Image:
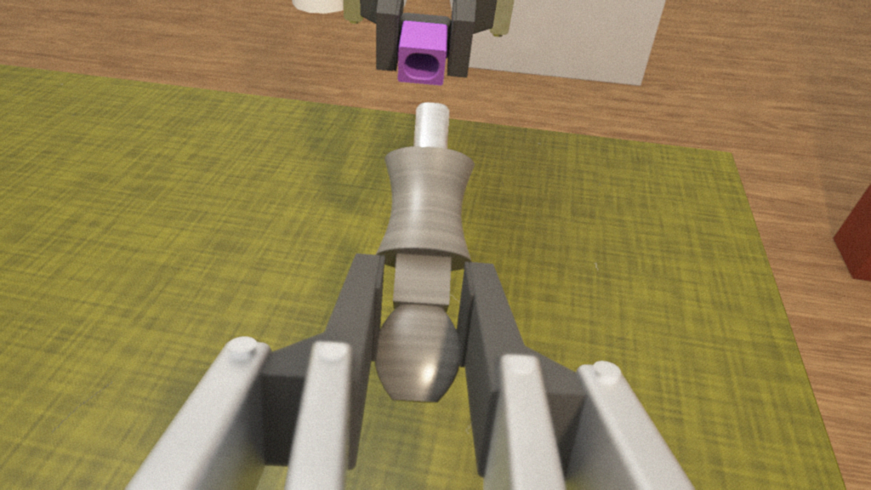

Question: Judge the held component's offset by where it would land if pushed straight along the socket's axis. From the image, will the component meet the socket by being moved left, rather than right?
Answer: Yes
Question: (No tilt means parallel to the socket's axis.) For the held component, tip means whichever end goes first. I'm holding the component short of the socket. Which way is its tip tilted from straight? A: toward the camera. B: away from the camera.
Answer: A
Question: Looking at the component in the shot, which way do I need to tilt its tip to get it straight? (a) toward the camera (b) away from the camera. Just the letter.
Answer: b
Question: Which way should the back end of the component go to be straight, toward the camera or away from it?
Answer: Toward the camera, by 22.7°.
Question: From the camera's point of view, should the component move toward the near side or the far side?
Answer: Toward the near side.
